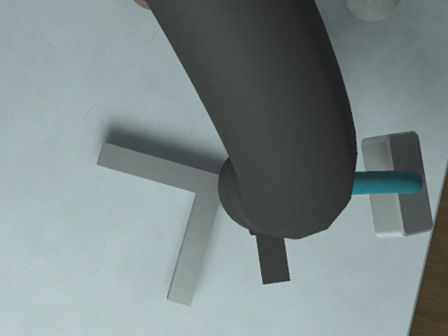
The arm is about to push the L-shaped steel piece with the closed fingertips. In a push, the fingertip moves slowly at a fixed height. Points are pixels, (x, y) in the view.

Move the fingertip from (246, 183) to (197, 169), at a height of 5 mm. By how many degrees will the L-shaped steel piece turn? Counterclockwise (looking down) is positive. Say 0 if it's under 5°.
20
